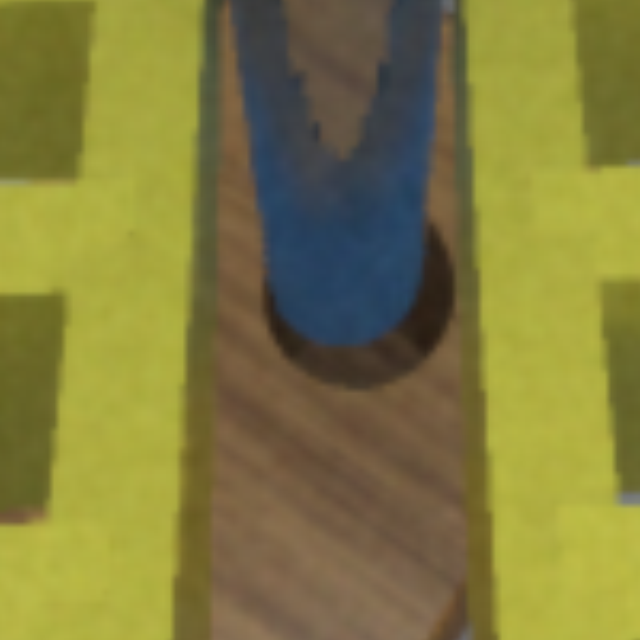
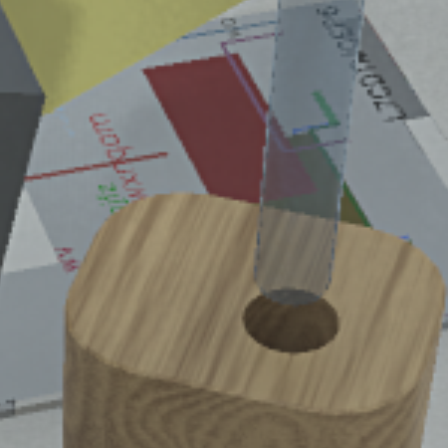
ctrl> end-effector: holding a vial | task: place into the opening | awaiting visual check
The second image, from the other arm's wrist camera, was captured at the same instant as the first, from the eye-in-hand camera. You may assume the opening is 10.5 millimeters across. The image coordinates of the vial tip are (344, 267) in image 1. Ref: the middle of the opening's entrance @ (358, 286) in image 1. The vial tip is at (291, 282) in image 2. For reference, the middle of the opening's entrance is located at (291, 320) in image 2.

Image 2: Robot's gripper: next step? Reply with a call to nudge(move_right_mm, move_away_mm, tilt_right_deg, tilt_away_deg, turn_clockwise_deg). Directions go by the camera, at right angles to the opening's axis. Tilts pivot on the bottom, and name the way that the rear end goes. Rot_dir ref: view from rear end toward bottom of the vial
nudge(0.3, -0.7, 0, 0, 0)
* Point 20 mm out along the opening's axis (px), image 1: (357, 194)
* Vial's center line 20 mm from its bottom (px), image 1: (341, 169)
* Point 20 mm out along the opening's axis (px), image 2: (306, 170)
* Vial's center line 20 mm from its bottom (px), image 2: (308, 128)
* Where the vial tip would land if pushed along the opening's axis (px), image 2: (288, 316)
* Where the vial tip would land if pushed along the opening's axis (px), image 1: (344, 287)
